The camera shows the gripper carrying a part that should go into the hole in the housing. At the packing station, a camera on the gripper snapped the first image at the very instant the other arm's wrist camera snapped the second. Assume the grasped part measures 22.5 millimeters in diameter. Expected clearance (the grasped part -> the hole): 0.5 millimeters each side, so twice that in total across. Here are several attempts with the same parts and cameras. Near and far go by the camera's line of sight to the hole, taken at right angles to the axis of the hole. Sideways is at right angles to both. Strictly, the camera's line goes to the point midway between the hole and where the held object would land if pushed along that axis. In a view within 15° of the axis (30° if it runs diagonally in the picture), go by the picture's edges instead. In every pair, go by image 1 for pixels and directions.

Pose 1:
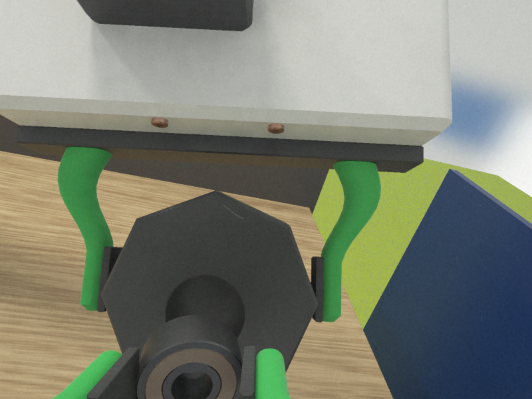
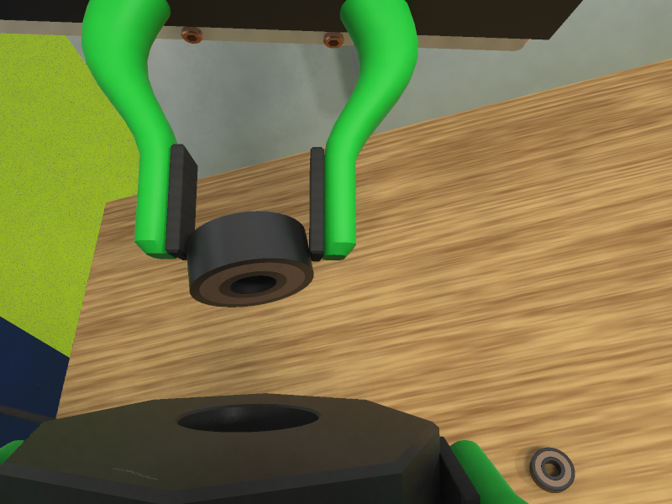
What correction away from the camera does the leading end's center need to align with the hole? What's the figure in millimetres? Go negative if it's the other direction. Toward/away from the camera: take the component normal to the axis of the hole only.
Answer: -2.2

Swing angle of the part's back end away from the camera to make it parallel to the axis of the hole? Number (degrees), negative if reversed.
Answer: -10
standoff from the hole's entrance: 22.4 mm

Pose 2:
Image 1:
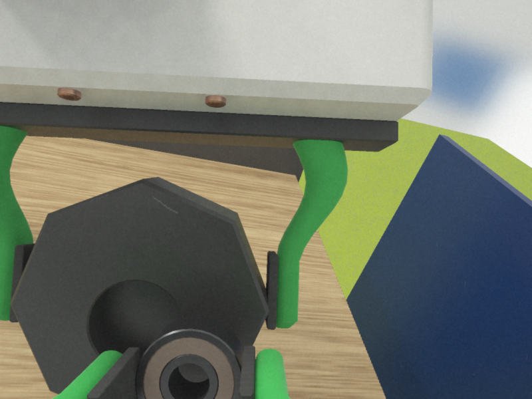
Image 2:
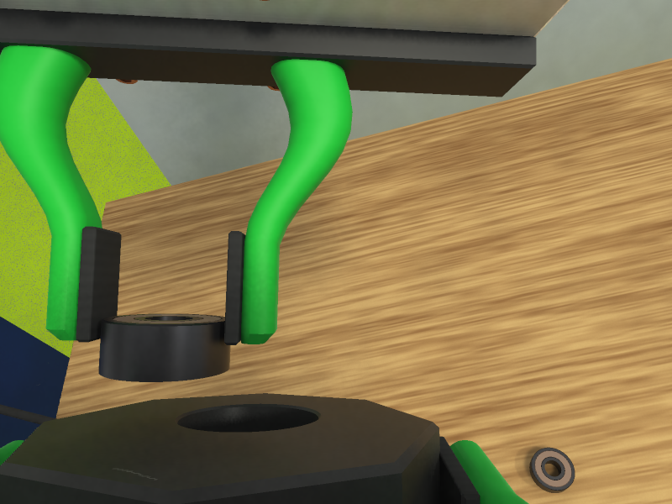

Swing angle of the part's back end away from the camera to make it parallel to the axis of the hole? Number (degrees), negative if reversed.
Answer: +4
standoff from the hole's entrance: 7.4 mm

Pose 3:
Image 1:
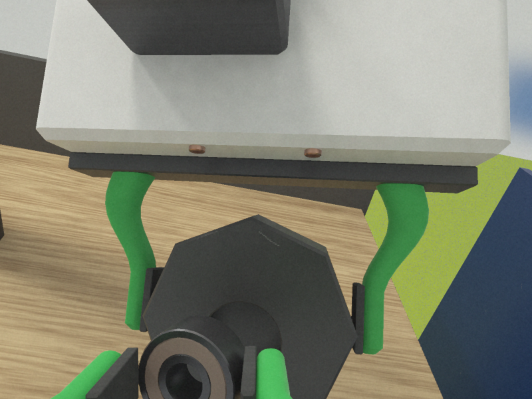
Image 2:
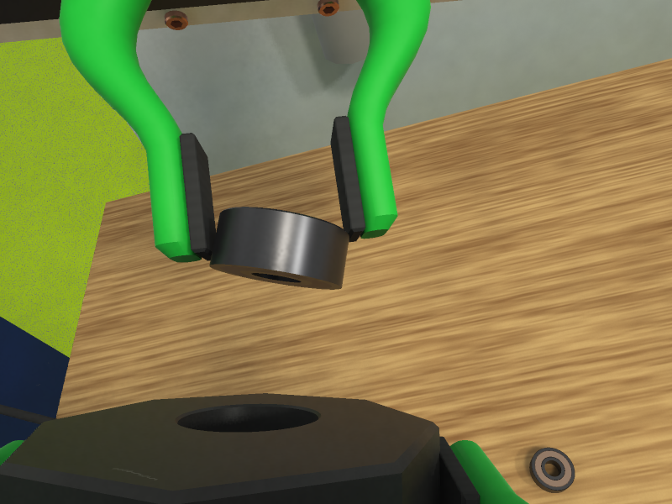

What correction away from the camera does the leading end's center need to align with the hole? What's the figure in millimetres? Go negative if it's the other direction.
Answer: +1.3

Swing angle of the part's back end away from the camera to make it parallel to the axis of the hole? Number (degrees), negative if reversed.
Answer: -5
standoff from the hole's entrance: 23.2 mm

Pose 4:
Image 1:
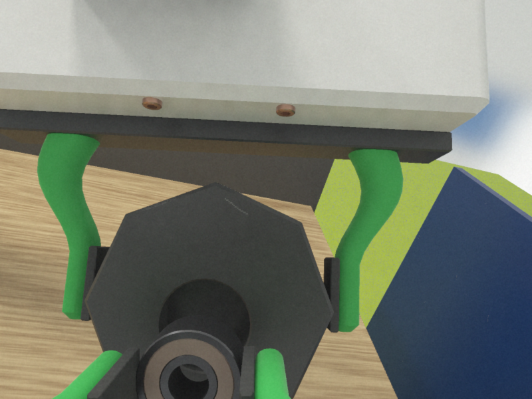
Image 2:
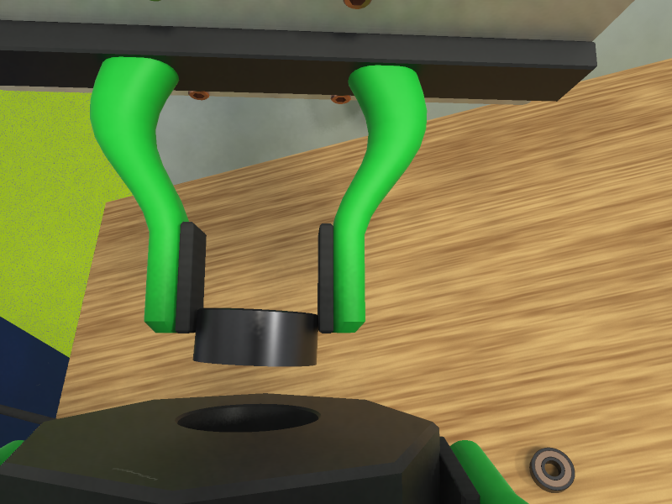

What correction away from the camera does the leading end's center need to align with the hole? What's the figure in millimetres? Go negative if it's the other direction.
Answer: -5.3

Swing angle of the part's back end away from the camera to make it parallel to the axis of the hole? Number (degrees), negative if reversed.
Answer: -2
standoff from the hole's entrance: 8.5 mm

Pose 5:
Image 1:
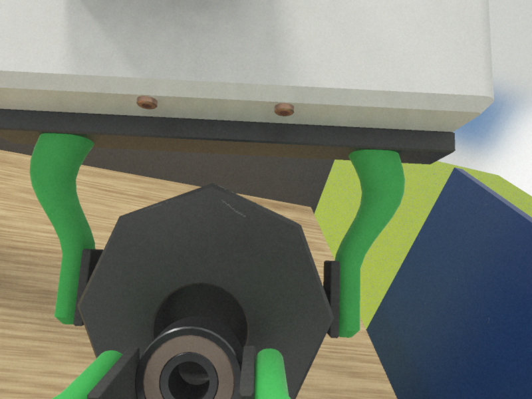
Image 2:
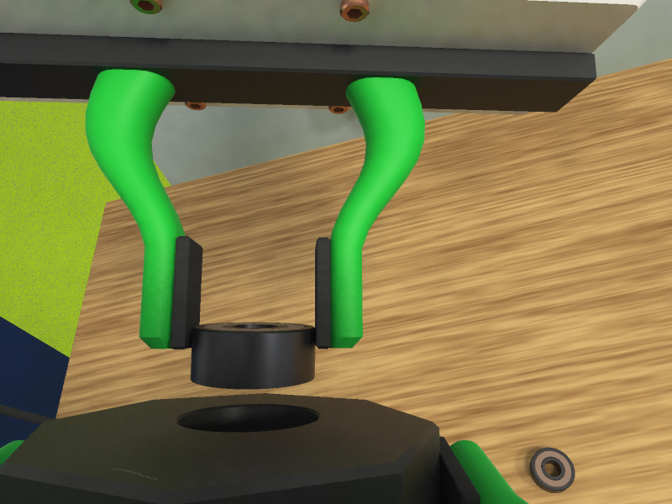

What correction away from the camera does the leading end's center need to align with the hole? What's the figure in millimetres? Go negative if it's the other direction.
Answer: -5.3

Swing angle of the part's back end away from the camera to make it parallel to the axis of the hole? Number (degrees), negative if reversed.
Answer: +4
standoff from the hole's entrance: 5.9 mm

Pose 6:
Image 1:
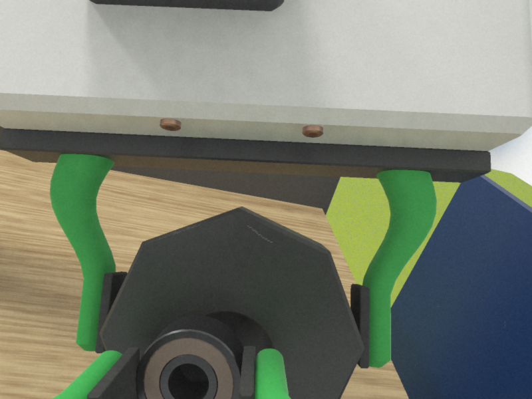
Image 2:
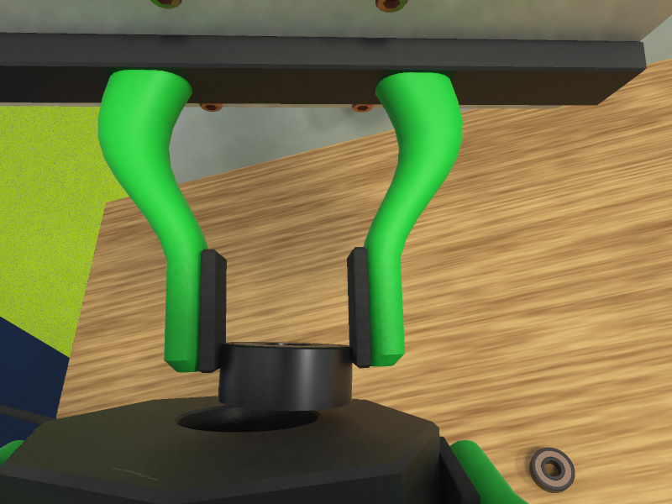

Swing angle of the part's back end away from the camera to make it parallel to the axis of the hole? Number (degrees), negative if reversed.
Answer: -1
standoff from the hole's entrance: 2.8 mm
